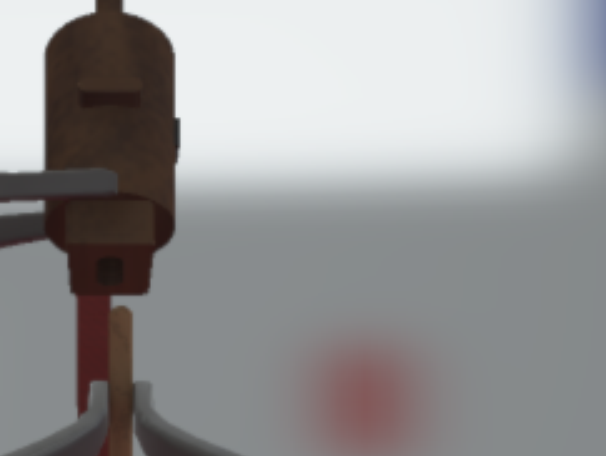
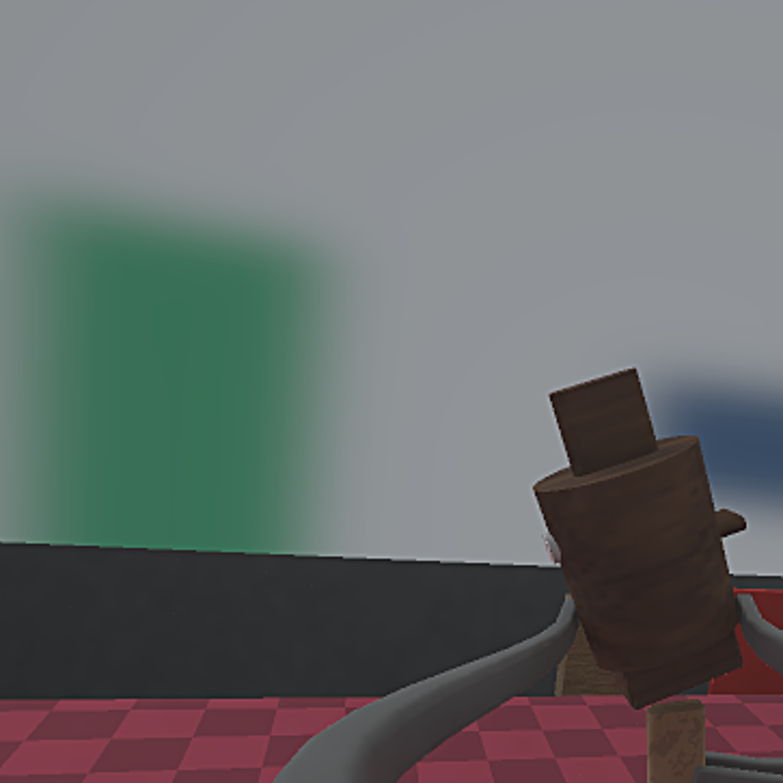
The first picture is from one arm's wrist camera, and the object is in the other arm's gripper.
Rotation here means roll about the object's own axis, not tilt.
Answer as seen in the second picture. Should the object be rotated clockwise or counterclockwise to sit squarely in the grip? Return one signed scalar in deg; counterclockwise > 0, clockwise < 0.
-18.0
